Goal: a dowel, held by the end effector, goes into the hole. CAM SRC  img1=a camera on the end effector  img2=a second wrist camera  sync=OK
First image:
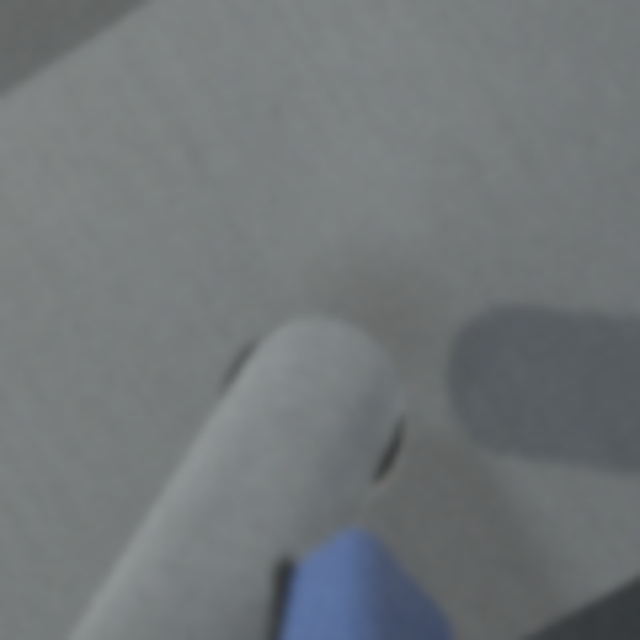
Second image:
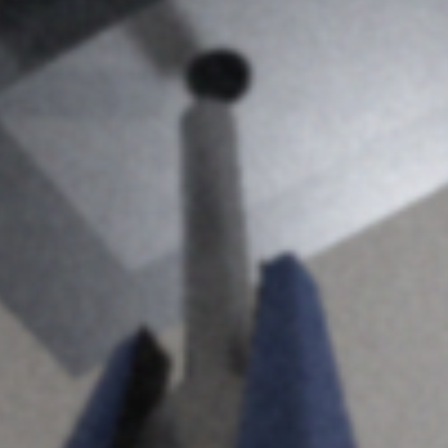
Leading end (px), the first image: [321, 396]
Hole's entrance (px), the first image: [312, 420]
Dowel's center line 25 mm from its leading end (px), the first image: [214, 592]
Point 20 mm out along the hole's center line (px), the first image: [191, 558]
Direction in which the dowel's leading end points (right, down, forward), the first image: [0.16, -0.24, 0.96]
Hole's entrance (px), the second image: [218, 78]
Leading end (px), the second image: [207, 124]
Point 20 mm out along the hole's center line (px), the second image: [240, 169]
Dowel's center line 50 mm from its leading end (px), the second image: [225, 424]
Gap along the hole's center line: 6 mm
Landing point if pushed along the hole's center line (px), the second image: [202, 98]
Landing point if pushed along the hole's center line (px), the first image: [353, 361]
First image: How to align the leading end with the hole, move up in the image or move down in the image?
Down
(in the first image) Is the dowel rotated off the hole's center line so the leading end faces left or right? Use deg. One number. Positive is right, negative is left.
-5
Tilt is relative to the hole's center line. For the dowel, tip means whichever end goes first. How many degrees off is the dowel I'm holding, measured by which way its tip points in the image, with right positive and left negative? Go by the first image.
-5°
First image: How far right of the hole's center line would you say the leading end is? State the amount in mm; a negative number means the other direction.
2
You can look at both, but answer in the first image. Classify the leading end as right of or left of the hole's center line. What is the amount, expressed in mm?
Right, 2 mm
